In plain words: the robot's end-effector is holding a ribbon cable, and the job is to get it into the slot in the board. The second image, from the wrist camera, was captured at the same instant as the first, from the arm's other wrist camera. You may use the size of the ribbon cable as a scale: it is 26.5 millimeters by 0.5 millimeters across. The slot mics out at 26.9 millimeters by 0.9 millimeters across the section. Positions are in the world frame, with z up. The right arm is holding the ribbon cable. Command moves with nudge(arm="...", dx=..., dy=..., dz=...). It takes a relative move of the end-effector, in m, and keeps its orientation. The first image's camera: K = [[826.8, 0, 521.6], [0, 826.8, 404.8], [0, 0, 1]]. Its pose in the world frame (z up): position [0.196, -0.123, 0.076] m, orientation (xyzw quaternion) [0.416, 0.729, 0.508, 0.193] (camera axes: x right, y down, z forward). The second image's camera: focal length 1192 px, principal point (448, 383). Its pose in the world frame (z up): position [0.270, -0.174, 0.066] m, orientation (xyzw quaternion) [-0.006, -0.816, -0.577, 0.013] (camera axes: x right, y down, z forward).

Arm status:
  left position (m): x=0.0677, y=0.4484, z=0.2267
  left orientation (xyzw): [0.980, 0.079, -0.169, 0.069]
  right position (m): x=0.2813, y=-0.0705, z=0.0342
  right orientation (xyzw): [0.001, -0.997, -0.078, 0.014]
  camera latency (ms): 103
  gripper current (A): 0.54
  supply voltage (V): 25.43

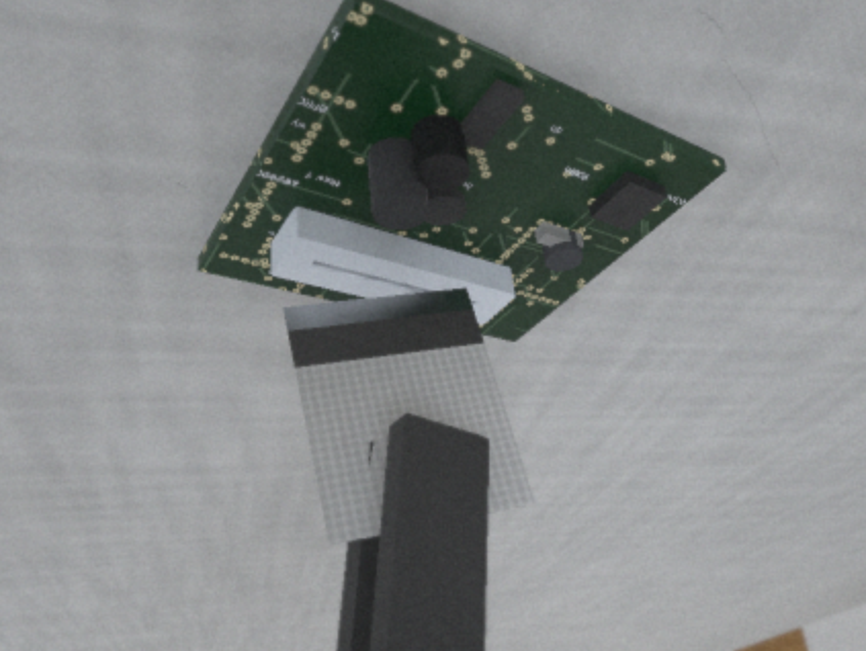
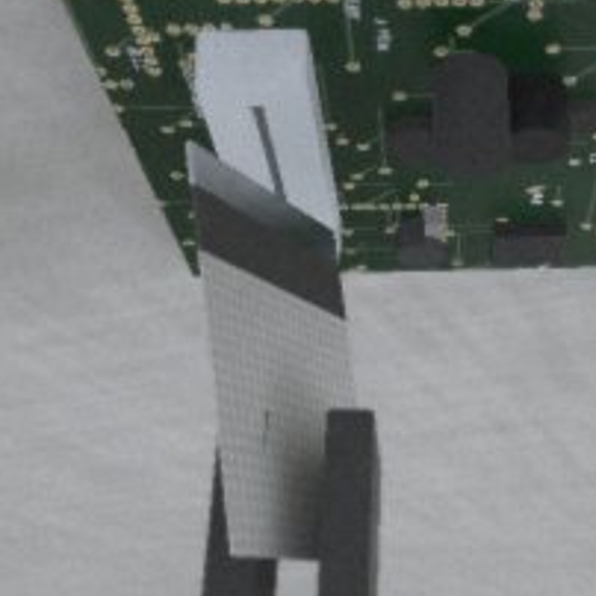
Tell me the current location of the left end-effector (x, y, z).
x=0.0677, y=0.4484, z=0.2267
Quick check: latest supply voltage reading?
25.43 V
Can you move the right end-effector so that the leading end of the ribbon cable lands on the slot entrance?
nudge(arm="right", dx=-0.0003, dy=0.0037, dz=-0.0029)
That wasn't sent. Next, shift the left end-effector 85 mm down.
nudge(arm="left", dx=0.0000, dy=0.0000, dz=-0.0850)
